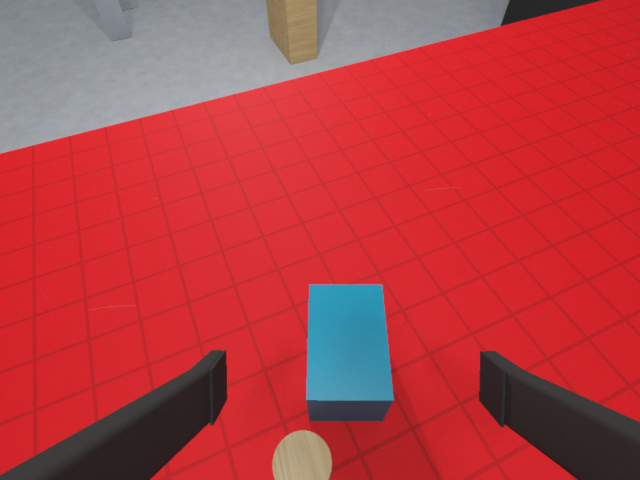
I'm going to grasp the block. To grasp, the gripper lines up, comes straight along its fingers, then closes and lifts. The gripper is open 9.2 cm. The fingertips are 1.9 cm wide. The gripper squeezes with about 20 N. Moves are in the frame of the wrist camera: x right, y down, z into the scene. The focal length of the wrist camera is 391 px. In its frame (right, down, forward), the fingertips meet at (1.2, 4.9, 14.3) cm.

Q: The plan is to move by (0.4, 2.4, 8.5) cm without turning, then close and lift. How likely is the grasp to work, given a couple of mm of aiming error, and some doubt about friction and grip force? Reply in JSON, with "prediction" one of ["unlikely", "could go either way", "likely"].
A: {"prediction": "likely"}

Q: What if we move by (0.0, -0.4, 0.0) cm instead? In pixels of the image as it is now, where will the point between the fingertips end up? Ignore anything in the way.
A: (352, 365)

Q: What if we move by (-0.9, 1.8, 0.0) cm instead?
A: (328, 424)

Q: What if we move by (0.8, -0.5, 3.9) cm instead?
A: (362, 336)

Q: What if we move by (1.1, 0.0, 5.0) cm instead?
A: (366, 340)

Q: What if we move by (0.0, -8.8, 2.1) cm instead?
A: (348, 147)

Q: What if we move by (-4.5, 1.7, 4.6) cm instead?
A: (251, 376)

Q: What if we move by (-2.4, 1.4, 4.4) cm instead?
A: (294, 373)

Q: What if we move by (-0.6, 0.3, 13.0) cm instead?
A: (328, 315)
